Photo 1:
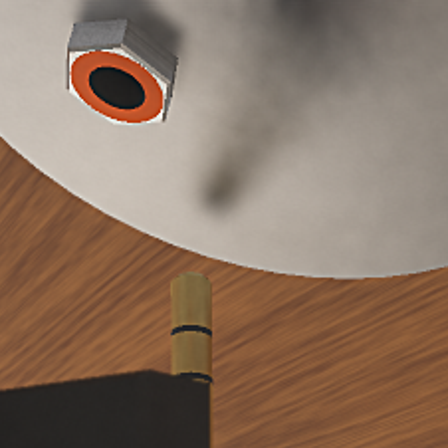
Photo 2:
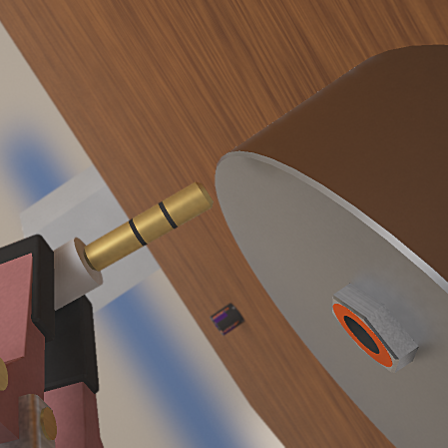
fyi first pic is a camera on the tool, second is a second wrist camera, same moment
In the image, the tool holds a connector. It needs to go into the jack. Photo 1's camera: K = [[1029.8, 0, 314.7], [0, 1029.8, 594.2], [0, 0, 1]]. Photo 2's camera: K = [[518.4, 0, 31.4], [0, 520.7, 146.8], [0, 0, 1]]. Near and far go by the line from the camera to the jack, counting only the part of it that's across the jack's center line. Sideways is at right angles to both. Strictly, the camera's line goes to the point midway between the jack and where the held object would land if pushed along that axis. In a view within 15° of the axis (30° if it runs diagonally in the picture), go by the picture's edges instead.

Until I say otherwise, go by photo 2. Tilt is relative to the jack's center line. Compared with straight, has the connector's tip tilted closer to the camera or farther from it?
Closer to the camera.
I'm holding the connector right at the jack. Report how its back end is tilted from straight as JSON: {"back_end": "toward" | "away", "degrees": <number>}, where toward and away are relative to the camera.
{"back_end": "away", "degrees": 12.5}
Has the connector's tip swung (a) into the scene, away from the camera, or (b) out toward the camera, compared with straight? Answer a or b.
b
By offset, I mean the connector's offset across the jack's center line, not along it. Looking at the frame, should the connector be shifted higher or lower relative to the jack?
Lower
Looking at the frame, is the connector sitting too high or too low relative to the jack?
Too high
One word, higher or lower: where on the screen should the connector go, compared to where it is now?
lower
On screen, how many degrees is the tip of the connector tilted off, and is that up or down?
6.1°, down
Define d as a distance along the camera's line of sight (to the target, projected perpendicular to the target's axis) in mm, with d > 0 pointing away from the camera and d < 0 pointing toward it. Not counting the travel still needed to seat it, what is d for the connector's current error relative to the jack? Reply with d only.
9
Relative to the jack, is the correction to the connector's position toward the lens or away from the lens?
Toward the lens
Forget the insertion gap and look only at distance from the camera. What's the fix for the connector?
Move it toward the camera.
